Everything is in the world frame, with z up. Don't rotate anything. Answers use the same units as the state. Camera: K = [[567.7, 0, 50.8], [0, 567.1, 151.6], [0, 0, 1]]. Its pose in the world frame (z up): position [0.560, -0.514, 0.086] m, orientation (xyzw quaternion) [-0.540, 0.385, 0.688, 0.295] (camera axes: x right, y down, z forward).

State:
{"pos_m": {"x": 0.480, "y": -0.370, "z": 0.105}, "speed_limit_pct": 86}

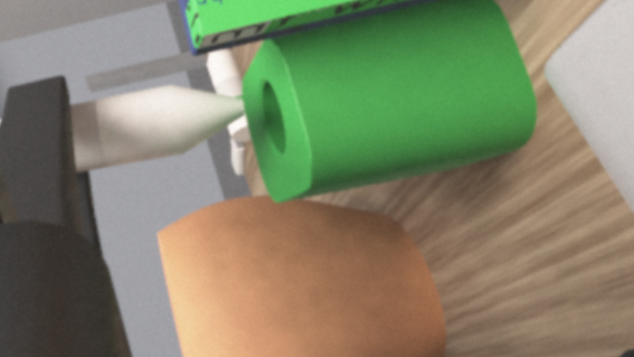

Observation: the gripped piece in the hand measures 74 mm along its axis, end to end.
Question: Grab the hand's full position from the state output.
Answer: {"x": 0.480, "y": -0.370, "z": 0.105}

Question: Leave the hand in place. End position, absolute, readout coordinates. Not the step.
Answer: {"x": 0.480, "y": -0.370, "z": 0.105}

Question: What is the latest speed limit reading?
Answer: 86%
